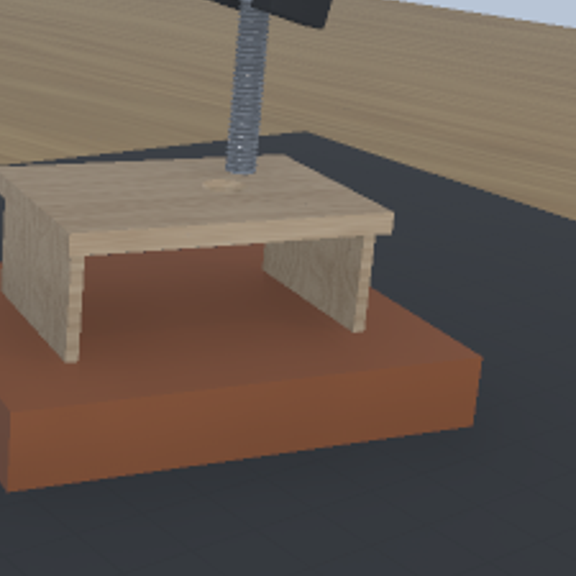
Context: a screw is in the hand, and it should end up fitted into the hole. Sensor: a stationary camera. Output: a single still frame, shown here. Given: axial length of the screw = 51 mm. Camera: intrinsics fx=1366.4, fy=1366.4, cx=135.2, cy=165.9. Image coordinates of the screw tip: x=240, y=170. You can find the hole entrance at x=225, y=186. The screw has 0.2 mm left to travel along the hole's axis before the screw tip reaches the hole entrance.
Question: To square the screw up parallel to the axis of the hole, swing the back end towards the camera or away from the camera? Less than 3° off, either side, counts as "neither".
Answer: neither
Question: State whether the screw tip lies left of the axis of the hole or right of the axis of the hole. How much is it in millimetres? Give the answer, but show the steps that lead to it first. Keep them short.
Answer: Lower end at x=240, y=170, hole at x=225, y=186
Gap along the axis ≈ 0.2 mm
Pushed straight in, it lands at x=240, y=171
Its miss has a component of 13.1 px right
Scale that way ≈ 4.14 px/mm
Offset = 13.1 / 4.14 = 3.2 mm
Answer: 3.2 mm right
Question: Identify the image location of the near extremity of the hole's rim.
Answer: x=225, y=191
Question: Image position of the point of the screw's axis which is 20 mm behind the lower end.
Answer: x=247, y=91
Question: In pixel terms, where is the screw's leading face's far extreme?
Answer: x=240, y=167
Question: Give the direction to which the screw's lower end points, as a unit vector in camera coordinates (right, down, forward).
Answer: [-0.07, 0.96, 0.26]
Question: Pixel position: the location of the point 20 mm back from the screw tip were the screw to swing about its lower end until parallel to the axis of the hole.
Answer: x=247, y=91
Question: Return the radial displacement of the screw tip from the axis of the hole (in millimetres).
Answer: 15.3
